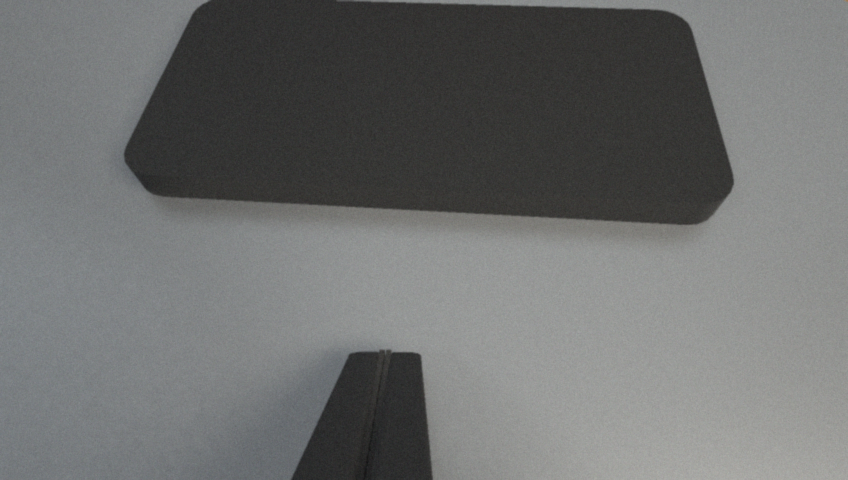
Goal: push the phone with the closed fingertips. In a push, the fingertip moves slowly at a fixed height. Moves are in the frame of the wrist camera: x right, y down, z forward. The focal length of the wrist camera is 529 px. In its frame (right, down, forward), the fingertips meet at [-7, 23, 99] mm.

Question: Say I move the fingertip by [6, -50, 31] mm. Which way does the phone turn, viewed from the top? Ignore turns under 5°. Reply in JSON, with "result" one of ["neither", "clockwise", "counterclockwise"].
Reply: {"result": "neither"}
